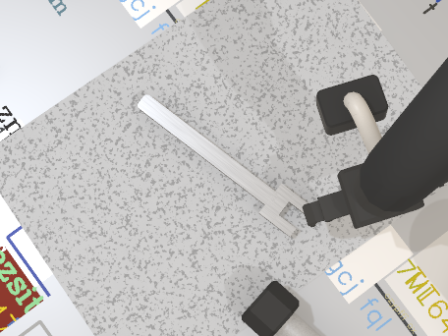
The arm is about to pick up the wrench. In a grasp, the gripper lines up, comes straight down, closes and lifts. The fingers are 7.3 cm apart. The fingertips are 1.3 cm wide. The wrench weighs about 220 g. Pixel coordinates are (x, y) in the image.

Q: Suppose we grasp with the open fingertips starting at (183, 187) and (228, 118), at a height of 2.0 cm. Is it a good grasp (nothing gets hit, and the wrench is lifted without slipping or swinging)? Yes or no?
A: No
